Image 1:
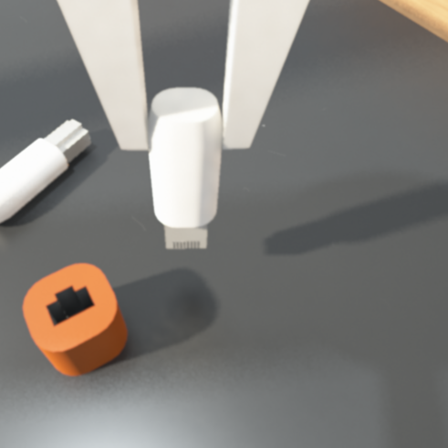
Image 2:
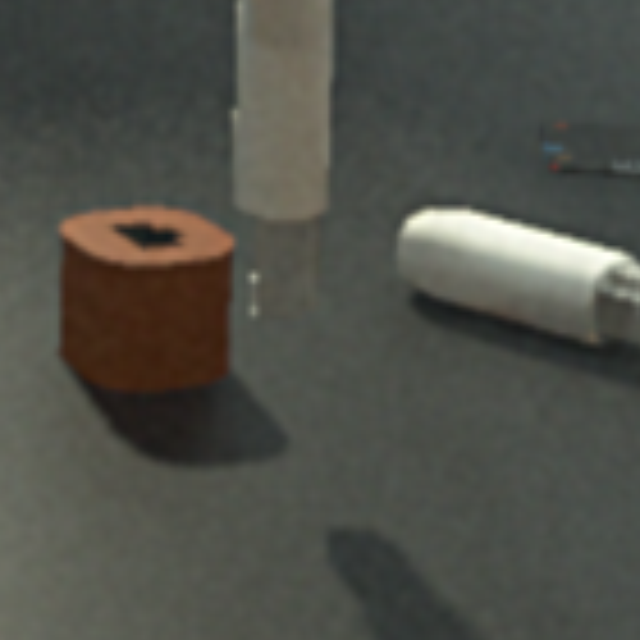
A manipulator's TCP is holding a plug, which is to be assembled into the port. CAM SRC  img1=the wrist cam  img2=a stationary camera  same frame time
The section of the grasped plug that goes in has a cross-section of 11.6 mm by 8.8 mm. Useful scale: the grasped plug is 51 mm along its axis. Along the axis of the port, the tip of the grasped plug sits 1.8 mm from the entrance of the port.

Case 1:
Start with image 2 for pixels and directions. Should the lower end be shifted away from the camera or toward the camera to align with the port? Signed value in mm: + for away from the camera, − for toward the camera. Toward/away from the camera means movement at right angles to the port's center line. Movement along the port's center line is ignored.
32.0
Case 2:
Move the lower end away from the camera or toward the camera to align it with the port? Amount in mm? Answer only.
32.0 mm away
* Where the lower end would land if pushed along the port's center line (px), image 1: (186, 242)
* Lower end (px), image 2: (278, 304)
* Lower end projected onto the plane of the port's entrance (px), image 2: (277, 316)
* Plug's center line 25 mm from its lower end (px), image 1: (185, 185)
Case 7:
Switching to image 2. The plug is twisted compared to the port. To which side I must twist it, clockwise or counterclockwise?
Counterclockwise
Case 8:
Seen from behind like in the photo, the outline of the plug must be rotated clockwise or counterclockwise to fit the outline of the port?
counterclockwise
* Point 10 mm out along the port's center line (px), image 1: (60, 288)
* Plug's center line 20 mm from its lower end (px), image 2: (281, 169)
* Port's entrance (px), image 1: (70, 305)
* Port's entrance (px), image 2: (145, 235)
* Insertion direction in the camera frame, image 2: [-0.01, 0.99, 0.14]
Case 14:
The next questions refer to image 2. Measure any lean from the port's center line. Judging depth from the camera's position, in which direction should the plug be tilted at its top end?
Away from the camera's position
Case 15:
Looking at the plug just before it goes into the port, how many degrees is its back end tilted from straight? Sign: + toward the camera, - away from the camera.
+2°
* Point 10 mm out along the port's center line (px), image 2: (147, 171)
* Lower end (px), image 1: (186, 239)
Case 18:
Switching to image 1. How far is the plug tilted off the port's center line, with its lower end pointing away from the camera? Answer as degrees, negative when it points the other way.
1
